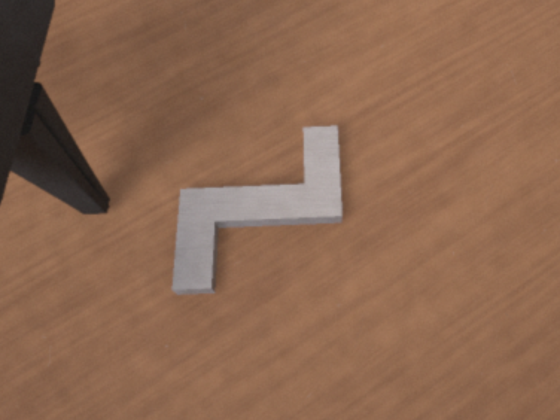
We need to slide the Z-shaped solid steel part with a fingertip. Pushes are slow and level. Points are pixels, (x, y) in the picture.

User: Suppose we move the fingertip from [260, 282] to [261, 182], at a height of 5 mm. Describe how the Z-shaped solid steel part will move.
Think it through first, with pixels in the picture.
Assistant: In the picture, it goes mostly up.
The center of mass is at [261, 205].
The push's line passes through the center of mass.
Pushing up, through the center of mass, slides it with almost no turn.
Answer: It slides along with almost no turn.
